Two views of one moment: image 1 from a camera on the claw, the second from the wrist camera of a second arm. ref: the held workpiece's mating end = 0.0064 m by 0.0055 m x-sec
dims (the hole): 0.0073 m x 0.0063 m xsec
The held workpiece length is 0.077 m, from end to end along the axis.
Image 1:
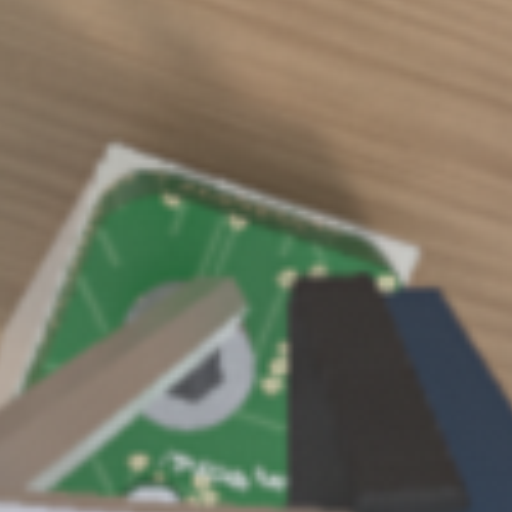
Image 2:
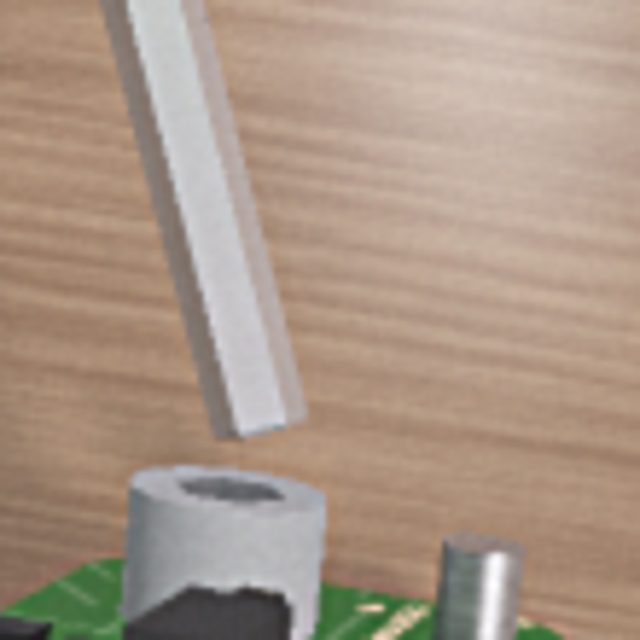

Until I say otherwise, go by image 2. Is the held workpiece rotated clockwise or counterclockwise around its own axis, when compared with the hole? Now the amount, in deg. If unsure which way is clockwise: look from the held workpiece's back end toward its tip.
22° counterclockwise

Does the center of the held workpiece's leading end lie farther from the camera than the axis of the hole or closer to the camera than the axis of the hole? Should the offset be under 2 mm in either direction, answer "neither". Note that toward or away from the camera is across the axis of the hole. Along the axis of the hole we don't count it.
farther

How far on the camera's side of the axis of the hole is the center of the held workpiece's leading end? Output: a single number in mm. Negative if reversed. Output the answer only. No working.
-8

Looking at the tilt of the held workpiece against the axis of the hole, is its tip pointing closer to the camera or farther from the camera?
closer

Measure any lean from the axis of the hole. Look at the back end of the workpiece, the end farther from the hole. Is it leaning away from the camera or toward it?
Away

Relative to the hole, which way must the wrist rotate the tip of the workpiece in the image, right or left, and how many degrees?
Left, 19 degrees
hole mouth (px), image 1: x=189, y=370
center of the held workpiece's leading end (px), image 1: x=215, y=304
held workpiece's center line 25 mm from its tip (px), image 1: x=143, y=359
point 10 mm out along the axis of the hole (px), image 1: x=197, y=408
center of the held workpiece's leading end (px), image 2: x=262, y=431
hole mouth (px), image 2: x=229, y=489
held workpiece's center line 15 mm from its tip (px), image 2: x=204, y=205
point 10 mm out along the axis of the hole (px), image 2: x=242, y=335
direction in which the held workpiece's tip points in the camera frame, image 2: [0.20, 0.95, 0.25]
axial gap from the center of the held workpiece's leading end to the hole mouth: 2 mm
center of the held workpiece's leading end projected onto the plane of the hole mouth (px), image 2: x=259, y=467
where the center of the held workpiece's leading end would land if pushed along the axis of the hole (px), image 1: x=213, y=296

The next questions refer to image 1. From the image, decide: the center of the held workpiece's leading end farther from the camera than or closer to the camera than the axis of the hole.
closer

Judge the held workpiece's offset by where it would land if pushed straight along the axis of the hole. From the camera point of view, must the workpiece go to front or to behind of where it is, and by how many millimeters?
To behind, 7 mm
